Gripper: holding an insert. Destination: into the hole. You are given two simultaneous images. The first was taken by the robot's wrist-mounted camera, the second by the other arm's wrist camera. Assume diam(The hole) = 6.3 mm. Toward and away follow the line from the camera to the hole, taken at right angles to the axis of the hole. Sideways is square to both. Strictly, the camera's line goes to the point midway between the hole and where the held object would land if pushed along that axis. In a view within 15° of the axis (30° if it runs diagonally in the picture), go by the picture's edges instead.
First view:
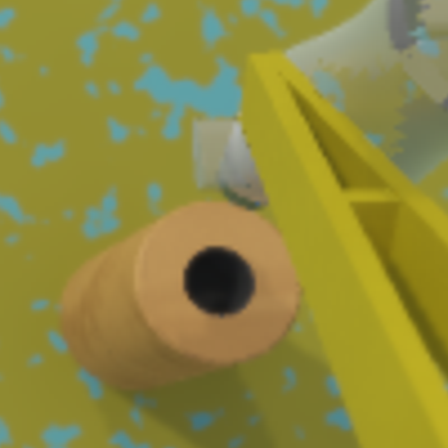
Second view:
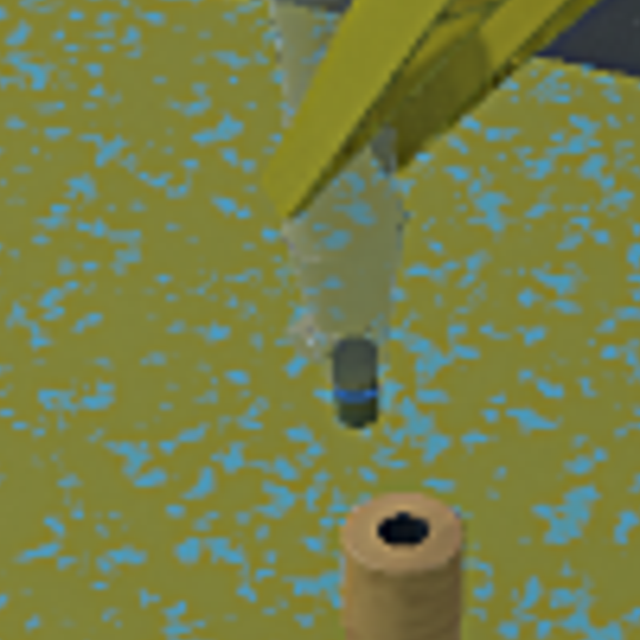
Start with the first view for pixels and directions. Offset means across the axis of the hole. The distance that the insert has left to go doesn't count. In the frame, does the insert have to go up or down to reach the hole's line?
It has to go down in the frame.
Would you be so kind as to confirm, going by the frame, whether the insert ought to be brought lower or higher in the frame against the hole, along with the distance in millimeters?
Lower, 7 mm
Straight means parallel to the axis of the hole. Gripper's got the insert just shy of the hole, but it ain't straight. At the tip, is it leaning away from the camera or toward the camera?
Away
